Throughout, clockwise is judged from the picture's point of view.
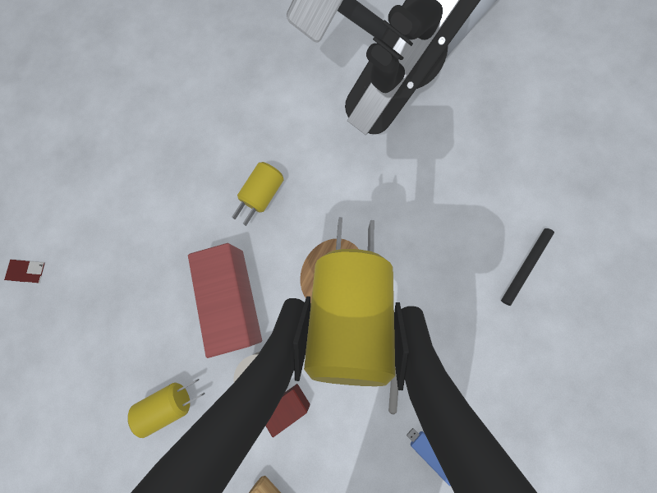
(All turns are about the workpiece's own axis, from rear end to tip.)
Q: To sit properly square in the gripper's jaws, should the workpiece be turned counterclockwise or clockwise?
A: Counterclockwise
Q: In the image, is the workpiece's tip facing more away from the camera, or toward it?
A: Away
